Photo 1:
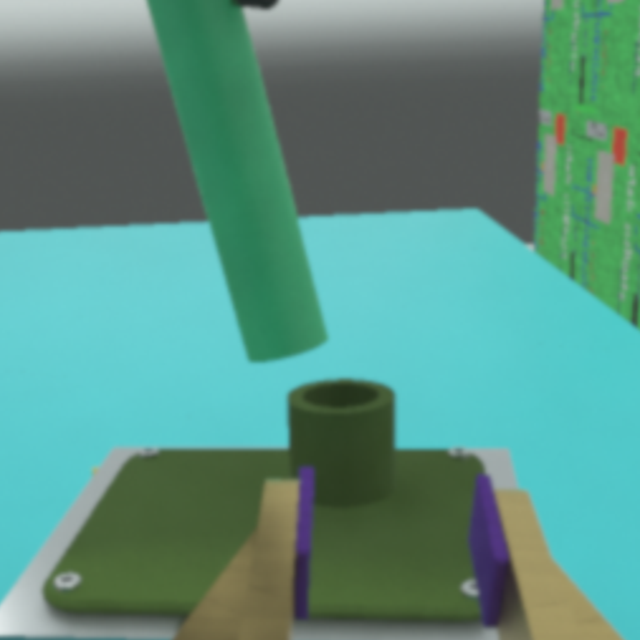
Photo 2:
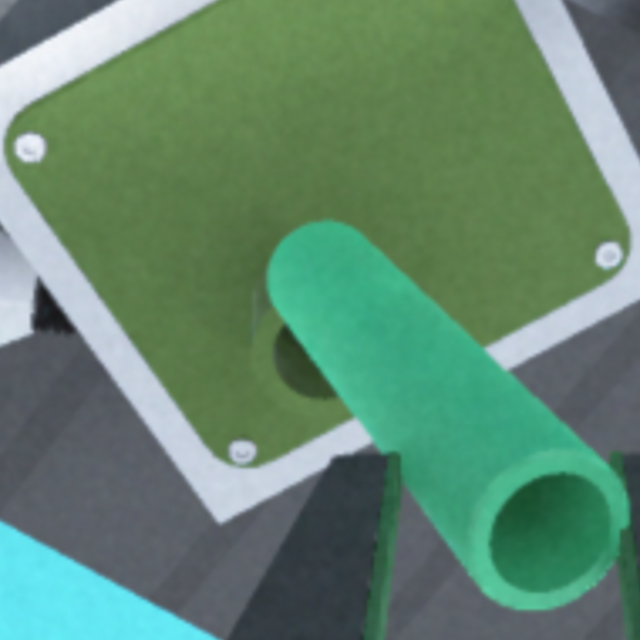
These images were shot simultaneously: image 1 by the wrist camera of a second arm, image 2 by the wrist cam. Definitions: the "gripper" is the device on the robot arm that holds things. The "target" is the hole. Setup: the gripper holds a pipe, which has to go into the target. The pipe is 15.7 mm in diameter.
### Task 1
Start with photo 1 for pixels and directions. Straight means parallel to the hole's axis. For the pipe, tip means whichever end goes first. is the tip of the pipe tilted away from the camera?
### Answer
no
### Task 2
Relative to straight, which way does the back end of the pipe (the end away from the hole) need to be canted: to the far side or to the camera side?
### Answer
Camera side
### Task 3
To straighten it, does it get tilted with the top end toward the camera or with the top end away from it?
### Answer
Top toward
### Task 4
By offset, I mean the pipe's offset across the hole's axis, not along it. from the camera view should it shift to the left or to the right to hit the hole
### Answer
to the right
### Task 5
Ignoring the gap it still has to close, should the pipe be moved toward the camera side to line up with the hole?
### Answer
No
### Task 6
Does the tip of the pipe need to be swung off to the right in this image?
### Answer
No.
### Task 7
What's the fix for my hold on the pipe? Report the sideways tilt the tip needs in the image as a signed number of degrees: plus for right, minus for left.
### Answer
-12.5°
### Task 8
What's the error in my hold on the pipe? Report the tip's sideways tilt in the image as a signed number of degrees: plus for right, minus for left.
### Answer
12.5°
